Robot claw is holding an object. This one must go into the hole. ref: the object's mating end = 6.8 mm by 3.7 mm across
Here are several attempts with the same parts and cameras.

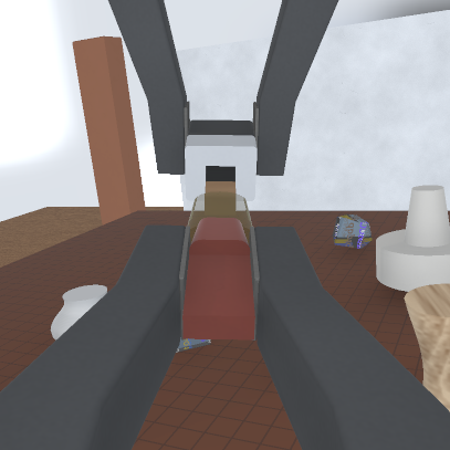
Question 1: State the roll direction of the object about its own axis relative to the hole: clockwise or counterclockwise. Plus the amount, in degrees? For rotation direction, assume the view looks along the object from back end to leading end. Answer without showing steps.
0°

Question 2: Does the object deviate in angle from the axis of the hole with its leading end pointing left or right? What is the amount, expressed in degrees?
0°
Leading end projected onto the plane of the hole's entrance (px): (220, 174)
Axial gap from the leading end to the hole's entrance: 8.7 mm

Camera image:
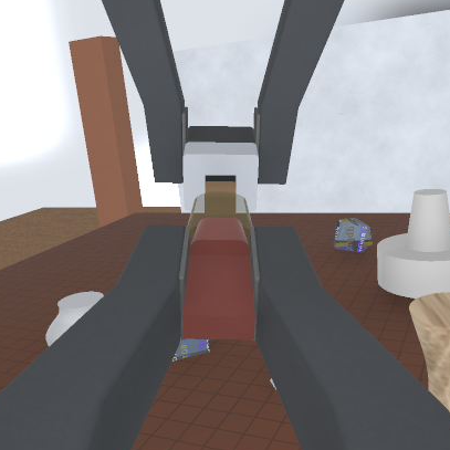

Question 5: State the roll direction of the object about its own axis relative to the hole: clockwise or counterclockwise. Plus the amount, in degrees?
0°

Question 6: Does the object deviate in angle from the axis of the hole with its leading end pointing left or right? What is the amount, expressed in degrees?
0°
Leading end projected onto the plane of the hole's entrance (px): (220, 184)
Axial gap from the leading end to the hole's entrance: 2.0 mm

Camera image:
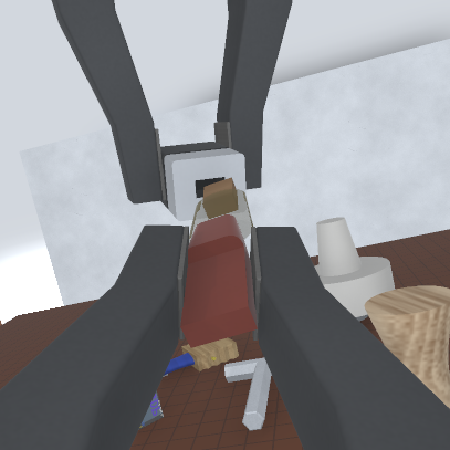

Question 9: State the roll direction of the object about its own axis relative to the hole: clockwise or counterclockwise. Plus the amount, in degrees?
Counterclockwise, 18°

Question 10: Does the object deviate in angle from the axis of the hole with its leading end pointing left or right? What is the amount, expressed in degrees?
Right, 18°
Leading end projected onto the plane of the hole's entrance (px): (218, 186)
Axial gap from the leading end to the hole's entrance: 1.6 mm

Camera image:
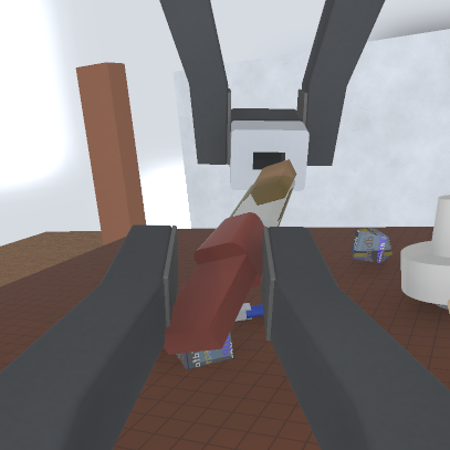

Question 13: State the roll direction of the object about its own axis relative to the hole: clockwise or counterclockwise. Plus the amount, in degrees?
Counterclockwise, 28°

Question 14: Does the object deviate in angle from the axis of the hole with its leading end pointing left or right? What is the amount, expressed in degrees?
Right, 23°
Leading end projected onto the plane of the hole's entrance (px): (279, 163)
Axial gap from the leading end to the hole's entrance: 3.9 mm
